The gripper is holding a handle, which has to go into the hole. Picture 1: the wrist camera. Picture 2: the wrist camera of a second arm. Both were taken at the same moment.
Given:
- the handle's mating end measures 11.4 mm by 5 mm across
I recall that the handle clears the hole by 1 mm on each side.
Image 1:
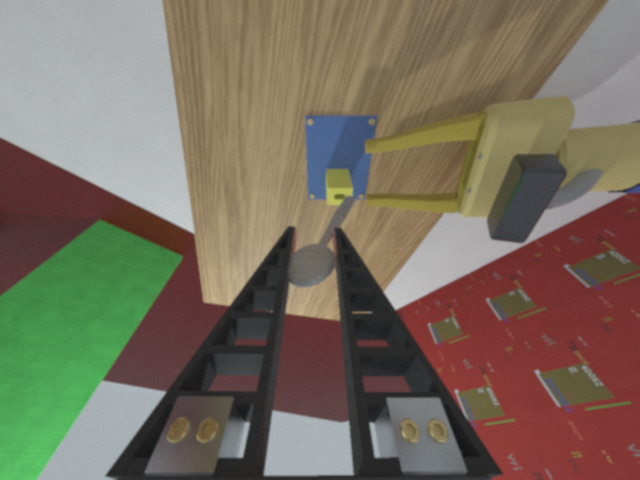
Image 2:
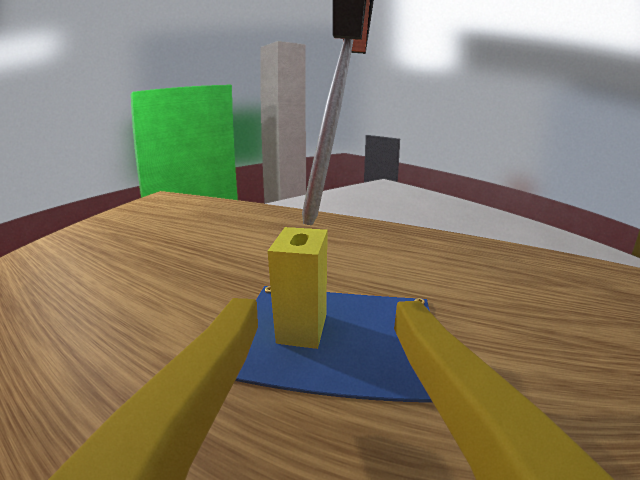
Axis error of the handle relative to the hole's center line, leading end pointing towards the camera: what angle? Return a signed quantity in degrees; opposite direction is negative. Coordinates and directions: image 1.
-14
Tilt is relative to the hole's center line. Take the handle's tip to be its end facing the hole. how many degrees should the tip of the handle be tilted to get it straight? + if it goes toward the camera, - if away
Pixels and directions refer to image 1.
+14°
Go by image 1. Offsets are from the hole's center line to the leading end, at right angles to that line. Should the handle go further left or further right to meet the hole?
left
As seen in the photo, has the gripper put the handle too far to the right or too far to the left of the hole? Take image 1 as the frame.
It has put it too far to the right.
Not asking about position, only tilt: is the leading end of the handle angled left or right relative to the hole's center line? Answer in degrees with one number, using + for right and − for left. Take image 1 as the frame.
16
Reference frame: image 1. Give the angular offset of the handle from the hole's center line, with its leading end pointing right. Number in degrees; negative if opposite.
16
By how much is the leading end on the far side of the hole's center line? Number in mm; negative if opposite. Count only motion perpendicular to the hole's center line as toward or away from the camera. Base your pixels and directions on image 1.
-3.2
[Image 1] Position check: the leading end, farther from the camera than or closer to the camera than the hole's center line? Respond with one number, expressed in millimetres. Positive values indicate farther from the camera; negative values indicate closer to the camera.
-3.2
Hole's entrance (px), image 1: (339, 196)
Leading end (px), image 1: (351, 197)
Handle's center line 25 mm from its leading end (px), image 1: (345, 206)
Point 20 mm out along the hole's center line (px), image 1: (341, 206)
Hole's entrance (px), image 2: (299, 239)
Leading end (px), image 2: (307, 224)
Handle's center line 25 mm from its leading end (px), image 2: (321, 161)
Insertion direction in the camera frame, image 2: [0.00, 0.92, 0.40]
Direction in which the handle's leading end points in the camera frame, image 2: [-0.21, 0.97, 0.10]
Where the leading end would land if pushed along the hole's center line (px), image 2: (308, 250)
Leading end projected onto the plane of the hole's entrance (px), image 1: (350, 191)
